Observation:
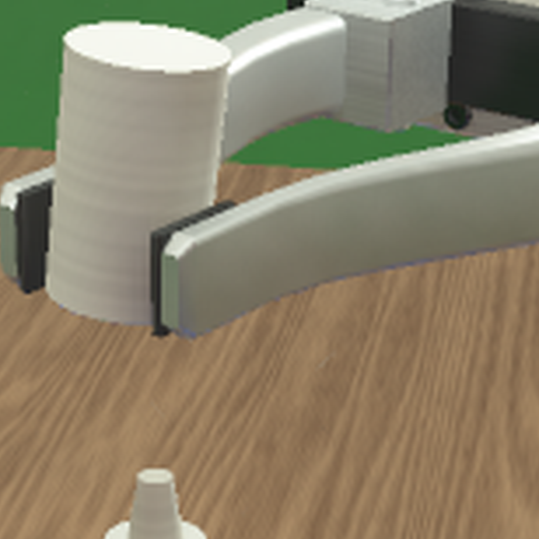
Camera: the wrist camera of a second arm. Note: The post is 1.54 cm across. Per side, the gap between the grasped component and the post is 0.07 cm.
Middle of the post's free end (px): x=155, y=475
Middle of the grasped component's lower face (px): x=123, y=295
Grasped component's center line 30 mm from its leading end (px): x=147, y=55
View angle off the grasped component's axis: 68°
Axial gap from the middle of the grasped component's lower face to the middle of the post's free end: 25.9 mm
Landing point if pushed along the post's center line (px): x=124, y=481

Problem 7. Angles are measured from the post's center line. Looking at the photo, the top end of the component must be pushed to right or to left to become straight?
left

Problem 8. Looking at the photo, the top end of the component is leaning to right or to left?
right

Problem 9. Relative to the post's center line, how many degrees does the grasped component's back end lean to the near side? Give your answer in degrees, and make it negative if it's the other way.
0
